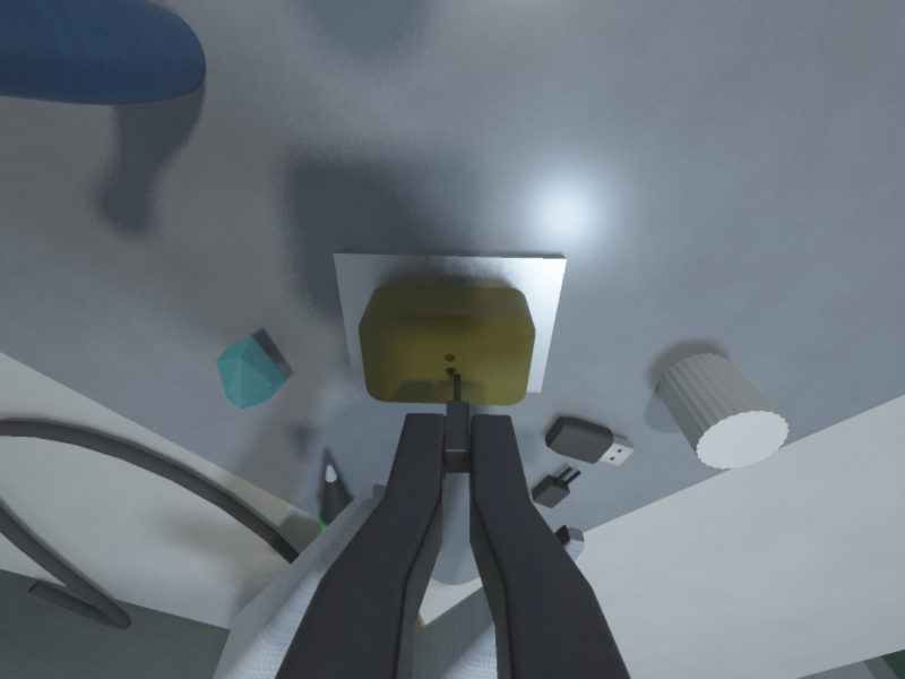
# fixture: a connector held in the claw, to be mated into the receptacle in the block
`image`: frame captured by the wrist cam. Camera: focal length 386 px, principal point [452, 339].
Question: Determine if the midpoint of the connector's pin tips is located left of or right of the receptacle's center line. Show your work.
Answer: Tip at [457, 381], receptacle at [449, 365]
Gap along the axis ≈ 7.0 mm
Pushed straight in, it lands at [457, 367]
Its miss has a component of 7.9 px right
Scale that way ≈ 3.22 px/mm
Offset = 7.9 / 3.22 = 2.5 mm
Final answer: right

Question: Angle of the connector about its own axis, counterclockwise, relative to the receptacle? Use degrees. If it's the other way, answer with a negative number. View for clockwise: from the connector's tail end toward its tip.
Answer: 1

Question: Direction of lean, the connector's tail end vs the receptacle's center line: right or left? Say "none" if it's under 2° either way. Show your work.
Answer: Tip at [457, 381]
20 mm back along its center line: [457, 441]
If it were straight, that would be at [456, 432]
The difference has a component of 1.4 px right
At about 3.91 px/mm, that's 1.4 / 3.91 = 0.4 mm
Its tail end leans asin(0.4 / 20) = 1° that way, so its tip points left
Final answer: none

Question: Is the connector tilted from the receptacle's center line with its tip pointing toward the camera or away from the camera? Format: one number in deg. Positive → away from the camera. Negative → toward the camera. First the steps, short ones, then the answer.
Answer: If it were straight, the connector would be seen about 40° from end-on
It's seen about 50° from end-on
Its tail end leans 50 - 40 = 10° away from the camera, so its tip points toward the camera
Final answer: -10

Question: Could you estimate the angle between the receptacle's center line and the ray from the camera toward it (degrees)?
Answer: 37°

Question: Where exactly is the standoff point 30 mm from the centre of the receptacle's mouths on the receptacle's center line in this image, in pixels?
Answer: [446, 439]

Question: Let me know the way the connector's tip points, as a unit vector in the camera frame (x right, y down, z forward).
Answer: [0.01, -0.69, 0.72]
